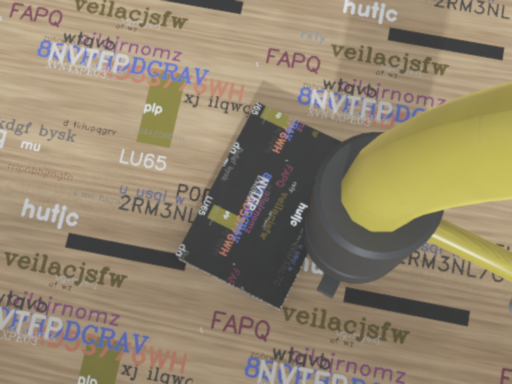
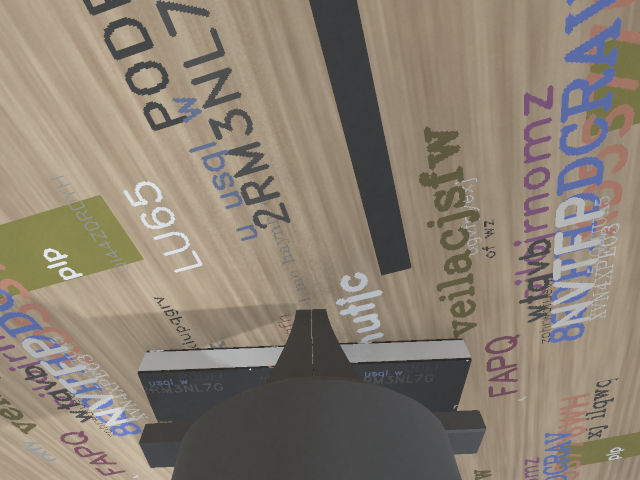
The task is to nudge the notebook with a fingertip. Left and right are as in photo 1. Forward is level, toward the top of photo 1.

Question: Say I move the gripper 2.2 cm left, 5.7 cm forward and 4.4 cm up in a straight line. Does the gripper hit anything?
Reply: No
